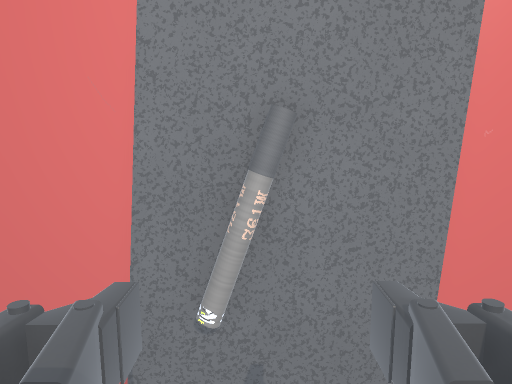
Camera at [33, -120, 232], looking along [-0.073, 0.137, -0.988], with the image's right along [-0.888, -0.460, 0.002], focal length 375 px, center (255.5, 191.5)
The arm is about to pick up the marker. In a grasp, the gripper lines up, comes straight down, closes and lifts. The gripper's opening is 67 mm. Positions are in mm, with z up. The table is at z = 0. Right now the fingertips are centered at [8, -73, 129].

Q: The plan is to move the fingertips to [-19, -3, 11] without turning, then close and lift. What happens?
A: A finger catches its edge, and pushes it aside.

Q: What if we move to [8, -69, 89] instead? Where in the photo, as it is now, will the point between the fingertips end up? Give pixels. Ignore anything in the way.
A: [250, 276]

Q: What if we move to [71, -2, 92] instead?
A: [36, 352]

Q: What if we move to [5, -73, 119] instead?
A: [265, 304]

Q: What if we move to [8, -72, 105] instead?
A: [253, 286]

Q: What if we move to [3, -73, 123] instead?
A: [270, 313]

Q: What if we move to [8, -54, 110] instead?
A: [230, 334]

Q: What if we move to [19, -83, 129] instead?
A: [238, 272]
